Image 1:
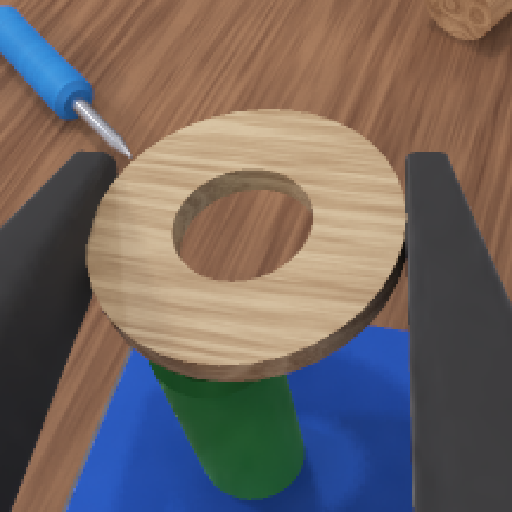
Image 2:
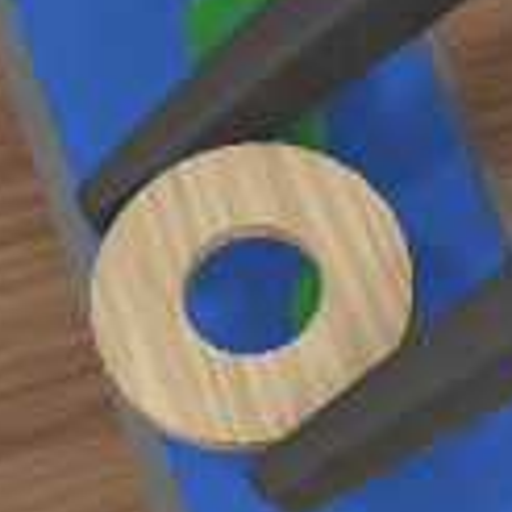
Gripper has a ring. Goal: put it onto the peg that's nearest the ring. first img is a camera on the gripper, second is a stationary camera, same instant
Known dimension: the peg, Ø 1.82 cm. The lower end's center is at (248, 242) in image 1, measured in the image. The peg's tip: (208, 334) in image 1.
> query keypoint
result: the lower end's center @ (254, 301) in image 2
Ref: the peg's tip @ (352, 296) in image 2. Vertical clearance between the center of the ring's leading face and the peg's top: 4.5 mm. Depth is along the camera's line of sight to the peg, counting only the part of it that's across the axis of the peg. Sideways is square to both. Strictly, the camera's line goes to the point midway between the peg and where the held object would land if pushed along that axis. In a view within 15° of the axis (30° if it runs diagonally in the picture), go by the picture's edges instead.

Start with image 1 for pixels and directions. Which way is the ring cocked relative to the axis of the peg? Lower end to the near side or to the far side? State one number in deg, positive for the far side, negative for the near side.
-2
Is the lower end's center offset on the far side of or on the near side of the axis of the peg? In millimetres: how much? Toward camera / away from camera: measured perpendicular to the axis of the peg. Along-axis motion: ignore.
10 mm to the far side
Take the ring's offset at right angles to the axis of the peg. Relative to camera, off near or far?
Far
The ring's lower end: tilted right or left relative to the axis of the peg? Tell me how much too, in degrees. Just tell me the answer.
4° right
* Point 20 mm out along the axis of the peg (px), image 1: (178, 247)
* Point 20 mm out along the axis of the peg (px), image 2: (339, 232)
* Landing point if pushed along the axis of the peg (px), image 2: (258, 314)
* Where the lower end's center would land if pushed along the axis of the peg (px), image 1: (252, 261)
